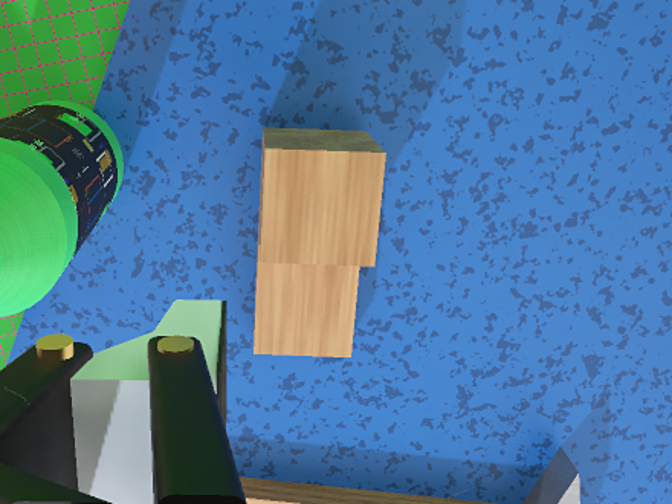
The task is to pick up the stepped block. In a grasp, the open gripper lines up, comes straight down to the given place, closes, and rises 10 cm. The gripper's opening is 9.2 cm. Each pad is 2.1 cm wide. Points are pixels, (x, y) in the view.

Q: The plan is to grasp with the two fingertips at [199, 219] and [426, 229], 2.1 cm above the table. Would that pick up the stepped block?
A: Yes.
